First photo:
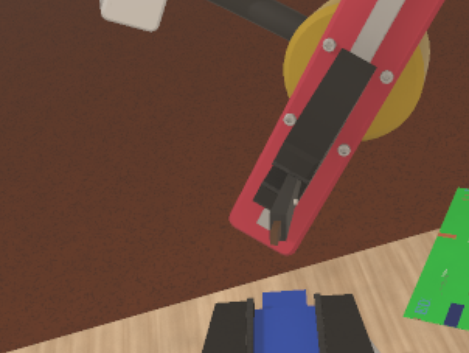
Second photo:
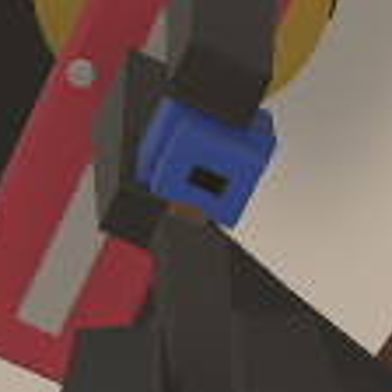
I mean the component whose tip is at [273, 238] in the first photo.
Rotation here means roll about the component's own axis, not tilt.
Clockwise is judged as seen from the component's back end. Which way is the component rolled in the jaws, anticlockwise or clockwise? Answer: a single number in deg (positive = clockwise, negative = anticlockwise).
26
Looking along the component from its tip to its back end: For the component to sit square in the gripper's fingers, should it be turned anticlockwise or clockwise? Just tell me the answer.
clockwise
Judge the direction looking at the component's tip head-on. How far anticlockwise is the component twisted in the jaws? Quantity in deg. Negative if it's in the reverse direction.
26
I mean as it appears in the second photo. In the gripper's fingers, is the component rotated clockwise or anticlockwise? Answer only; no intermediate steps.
clockwise
